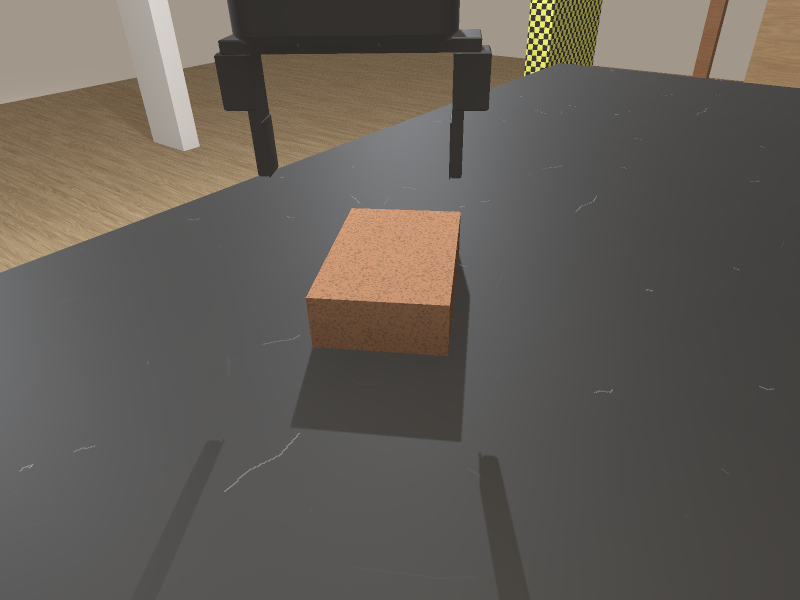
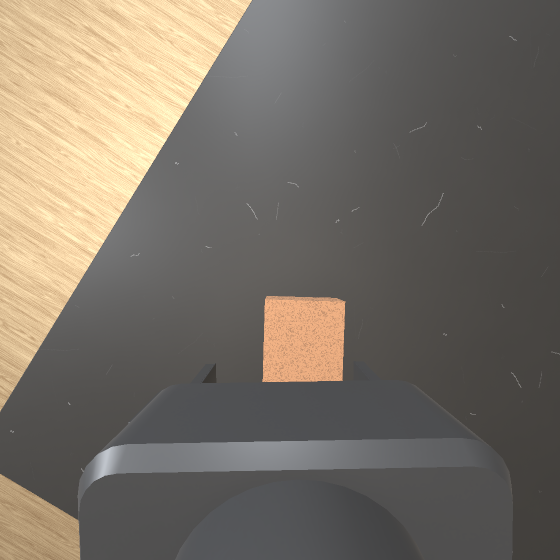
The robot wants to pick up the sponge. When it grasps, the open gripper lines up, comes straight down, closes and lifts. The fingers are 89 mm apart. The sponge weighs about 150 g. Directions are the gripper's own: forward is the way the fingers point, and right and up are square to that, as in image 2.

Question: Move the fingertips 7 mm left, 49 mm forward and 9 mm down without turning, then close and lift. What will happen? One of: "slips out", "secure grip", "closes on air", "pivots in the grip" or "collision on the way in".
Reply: collision on the way in

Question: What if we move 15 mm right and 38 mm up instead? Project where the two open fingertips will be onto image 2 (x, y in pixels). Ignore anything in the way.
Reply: (238, 315) and (376, 313)

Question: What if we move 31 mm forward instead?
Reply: (227, 356) and (339, 354)
